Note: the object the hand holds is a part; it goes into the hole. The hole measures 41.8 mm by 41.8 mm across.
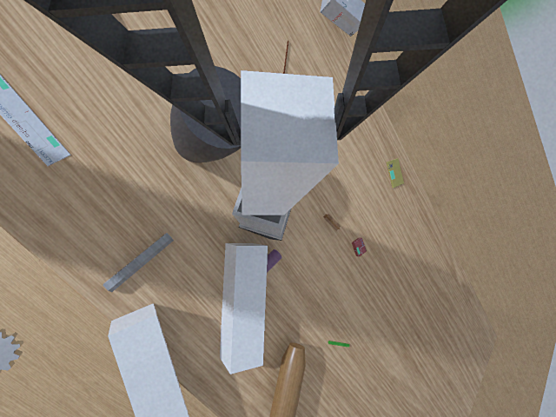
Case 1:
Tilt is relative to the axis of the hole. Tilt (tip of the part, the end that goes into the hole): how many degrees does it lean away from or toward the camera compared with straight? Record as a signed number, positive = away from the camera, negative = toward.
5°
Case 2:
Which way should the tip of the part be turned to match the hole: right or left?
Right
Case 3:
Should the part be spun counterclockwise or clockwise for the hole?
Clockwise
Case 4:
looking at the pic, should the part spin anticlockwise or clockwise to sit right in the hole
clockwise
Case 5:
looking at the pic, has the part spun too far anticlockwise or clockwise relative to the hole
anticlockwise
